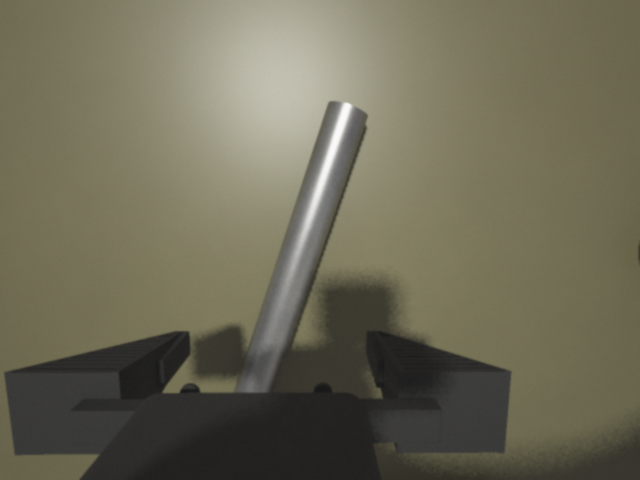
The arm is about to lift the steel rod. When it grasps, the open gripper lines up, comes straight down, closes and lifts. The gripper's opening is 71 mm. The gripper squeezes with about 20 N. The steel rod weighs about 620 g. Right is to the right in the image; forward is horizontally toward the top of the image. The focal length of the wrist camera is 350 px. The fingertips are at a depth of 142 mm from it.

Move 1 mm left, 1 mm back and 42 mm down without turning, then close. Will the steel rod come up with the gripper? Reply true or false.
false

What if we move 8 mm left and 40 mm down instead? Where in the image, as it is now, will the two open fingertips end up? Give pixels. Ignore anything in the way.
(202, 309) and (339, 309)

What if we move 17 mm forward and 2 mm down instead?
(190, 299) and (366, 299)
